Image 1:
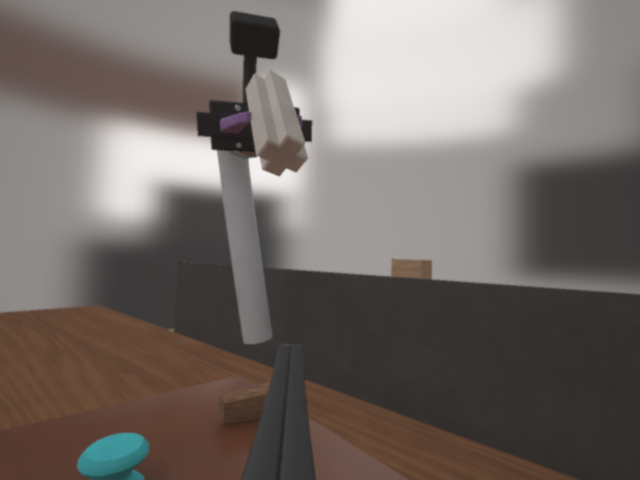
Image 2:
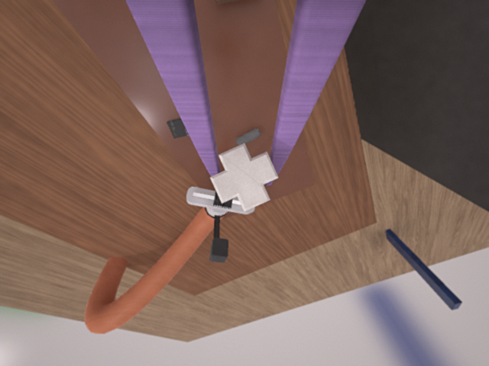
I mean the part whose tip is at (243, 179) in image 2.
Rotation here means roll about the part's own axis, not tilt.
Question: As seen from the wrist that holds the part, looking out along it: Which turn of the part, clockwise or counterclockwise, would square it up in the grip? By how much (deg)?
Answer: Clockwise, 25°

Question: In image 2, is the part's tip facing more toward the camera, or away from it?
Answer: Away

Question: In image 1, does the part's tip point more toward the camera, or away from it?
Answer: Toward

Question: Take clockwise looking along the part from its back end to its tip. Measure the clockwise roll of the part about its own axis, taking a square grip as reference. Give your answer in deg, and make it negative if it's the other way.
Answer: -25

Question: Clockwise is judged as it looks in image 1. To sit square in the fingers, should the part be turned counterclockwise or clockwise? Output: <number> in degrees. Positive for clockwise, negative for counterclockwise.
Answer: -25
